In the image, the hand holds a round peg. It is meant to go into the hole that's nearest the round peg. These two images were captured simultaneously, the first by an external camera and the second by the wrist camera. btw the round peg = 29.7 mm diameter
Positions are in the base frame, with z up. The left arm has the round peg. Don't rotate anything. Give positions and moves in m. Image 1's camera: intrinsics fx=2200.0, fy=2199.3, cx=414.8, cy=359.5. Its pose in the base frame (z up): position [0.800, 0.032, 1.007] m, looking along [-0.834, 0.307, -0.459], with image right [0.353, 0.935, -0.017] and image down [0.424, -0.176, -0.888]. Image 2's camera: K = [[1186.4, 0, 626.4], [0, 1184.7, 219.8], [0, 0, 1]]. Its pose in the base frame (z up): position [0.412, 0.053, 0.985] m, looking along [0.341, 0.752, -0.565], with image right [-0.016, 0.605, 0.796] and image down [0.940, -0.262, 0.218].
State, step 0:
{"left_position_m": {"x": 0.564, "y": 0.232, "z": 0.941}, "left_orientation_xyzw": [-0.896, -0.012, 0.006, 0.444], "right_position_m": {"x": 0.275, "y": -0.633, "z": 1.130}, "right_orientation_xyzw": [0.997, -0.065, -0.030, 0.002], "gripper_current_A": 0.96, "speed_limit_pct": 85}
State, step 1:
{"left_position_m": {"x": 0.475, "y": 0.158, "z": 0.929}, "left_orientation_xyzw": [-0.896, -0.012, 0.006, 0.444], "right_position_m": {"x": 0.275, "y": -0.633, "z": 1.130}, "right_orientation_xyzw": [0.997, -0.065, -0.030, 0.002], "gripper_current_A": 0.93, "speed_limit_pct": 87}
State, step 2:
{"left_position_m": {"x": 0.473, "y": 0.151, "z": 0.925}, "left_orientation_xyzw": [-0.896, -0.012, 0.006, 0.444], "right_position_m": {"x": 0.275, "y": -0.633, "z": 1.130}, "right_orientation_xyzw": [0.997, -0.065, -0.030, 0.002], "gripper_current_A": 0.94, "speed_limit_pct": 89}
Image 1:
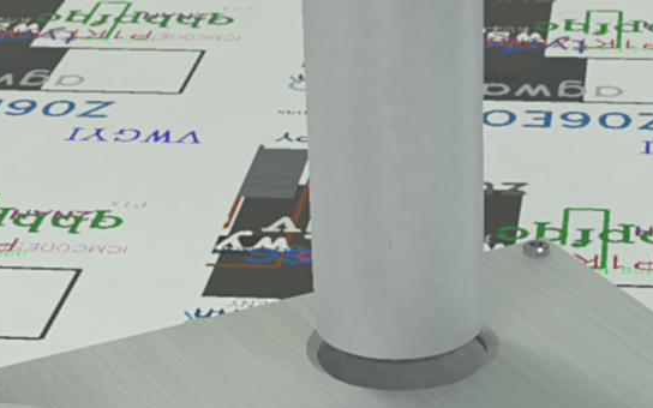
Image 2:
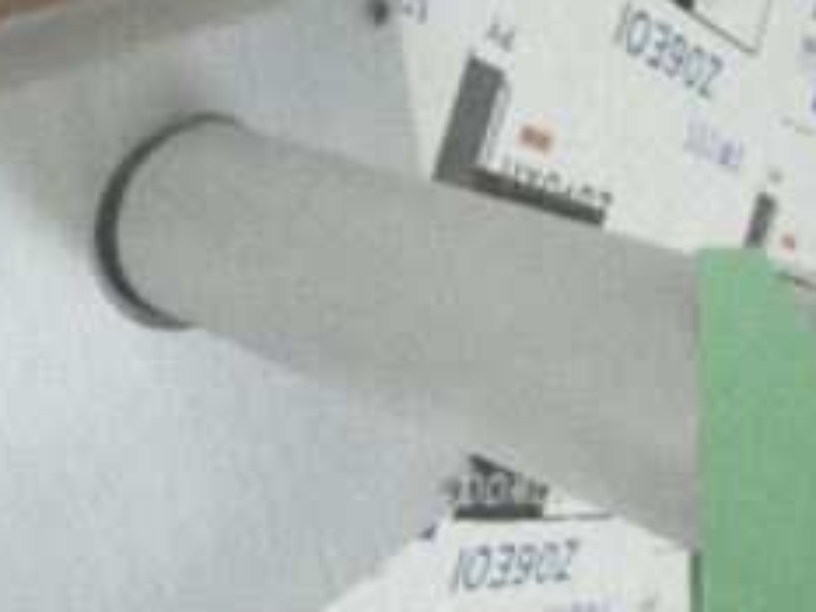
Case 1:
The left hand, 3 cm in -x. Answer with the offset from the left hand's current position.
{"x": -0.030, "y": 0.000, "z": 0.000}
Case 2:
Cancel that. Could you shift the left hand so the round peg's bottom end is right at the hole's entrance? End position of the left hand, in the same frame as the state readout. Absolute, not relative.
{"x": 0.474, "y": 0.151, "z": 0.923}
